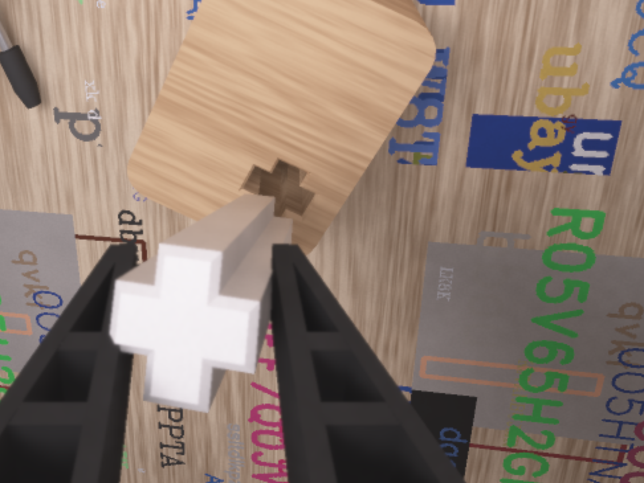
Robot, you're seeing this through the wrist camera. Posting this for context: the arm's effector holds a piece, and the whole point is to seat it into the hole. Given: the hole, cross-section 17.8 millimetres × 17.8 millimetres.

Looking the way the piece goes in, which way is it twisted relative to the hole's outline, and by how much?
Counterclockwise, 23°
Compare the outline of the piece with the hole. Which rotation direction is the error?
Counterclockwise
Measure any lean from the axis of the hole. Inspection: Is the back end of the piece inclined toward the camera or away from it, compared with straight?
The back end is inclined 30° toward the camera.
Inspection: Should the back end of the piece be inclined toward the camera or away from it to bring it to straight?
The back end should be inclined 30° away from the camera.
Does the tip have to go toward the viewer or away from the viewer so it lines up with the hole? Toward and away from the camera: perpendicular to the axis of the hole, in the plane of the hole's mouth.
toward
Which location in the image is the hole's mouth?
(278, 193)
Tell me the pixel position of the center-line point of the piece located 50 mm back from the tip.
(229, 265)
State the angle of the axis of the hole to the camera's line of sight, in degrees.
34°
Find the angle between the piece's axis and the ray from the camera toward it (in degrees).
9°
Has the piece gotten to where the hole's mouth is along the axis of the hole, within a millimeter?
no
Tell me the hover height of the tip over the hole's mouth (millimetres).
12.6 mm
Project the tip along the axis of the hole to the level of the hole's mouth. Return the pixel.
(261, 200)
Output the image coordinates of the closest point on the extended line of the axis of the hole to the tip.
(276, 222)
